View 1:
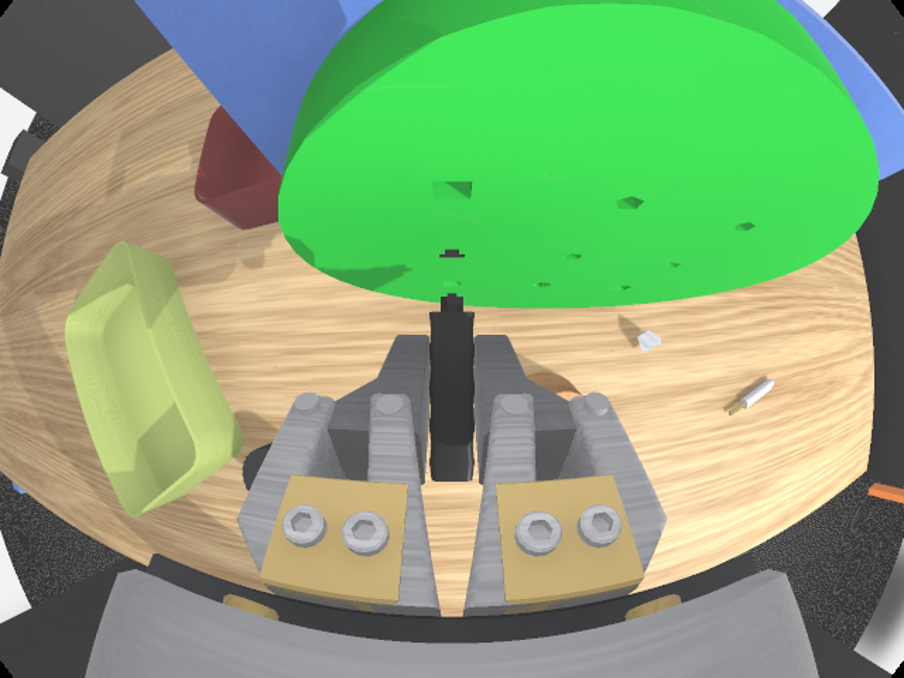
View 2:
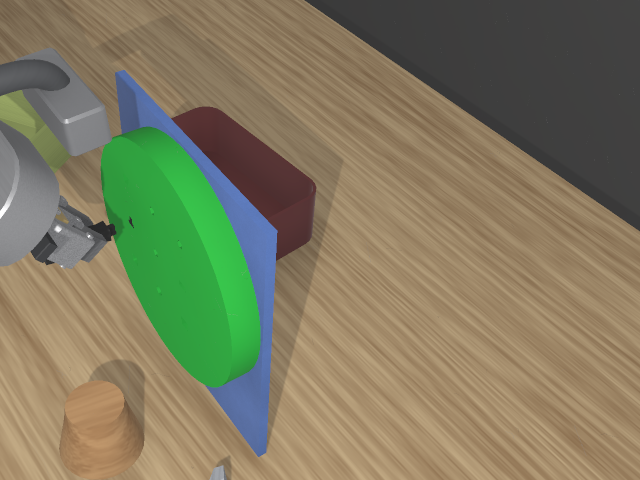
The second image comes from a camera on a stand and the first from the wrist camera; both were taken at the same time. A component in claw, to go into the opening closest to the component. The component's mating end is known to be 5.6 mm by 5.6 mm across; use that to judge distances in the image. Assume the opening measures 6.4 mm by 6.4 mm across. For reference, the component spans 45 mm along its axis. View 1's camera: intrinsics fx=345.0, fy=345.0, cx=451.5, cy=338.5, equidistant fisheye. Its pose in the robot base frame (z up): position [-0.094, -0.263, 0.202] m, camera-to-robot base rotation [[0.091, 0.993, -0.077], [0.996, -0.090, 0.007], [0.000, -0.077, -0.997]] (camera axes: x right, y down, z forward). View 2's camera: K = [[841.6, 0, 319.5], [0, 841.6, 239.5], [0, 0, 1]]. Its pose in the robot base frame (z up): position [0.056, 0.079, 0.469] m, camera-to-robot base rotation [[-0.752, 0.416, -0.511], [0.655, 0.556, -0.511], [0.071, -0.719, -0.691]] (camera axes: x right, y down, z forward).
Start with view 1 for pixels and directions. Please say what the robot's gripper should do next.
It's lined up and straight, so slide it straight in.
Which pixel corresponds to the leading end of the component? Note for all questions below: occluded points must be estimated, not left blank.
[451, 295]
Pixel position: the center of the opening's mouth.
[452, 253]
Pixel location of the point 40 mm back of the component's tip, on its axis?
[451, 458]
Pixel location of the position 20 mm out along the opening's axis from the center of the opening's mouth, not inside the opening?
[452, 332]
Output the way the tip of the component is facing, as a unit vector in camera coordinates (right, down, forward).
[0.00, -1.00, 0.08]
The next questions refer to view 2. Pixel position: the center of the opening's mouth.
[130, 221]
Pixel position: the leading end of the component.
[114, 227]
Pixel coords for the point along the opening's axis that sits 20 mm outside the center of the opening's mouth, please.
[100, 233]
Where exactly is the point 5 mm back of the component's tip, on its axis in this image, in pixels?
[106, 230]
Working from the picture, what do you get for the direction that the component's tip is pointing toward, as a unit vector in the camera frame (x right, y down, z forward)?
[0.81, -0.36, 0.46]
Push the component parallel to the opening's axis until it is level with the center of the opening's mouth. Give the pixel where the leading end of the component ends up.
[130, 221]
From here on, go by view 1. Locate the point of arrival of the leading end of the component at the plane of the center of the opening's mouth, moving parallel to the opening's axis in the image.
[451, 253]
